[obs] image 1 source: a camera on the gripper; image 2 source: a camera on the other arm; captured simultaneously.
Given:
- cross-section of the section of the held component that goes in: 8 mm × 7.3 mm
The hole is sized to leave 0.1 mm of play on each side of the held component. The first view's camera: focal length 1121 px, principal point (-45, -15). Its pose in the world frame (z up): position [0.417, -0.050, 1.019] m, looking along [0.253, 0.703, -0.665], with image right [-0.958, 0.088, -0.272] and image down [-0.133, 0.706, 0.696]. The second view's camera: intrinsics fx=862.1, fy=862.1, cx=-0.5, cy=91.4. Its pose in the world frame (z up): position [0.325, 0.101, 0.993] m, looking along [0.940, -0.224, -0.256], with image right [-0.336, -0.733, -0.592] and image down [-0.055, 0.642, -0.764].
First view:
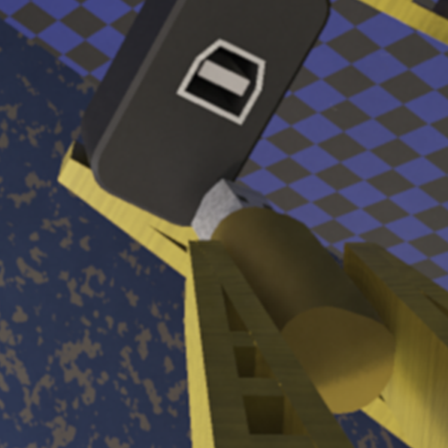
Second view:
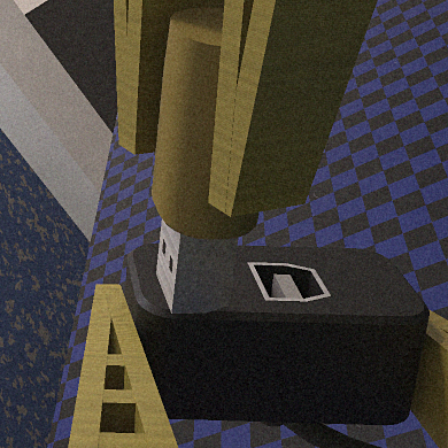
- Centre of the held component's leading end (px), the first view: (229, 209)
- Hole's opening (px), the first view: (225, 79)
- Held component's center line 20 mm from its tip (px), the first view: (282, 285)
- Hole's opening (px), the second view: (289, 281)
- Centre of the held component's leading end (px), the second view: (192, 293)
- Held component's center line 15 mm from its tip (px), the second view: (205, 188)
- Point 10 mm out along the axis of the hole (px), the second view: (298, 214)
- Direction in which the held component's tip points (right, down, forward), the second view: [-0.01, 0.92, 0.40]
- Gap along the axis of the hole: 2.8 mm
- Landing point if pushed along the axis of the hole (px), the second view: (190, 313)
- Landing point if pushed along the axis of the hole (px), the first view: (225, 200)
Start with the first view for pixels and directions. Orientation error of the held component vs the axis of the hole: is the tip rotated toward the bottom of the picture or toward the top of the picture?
Up
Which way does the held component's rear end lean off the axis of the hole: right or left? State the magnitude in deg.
4.0 deg right
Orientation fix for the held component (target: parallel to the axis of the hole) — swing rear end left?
Yes
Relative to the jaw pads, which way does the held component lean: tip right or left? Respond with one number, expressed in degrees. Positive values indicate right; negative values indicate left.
-4.5
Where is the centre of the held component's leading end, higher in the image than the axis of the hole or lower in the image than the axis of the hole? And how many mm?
16.7 mm lower
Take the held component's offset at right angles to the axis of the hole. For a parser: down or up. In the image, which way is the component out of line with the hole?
down
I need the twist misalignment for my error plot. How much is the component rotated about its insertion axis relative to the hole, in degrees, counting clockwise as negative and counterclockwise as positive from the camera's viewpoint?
5.2°
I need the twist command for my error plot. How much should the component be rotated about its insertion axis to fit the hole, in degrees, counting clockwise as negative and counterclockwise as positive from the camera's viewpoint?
-5.2°
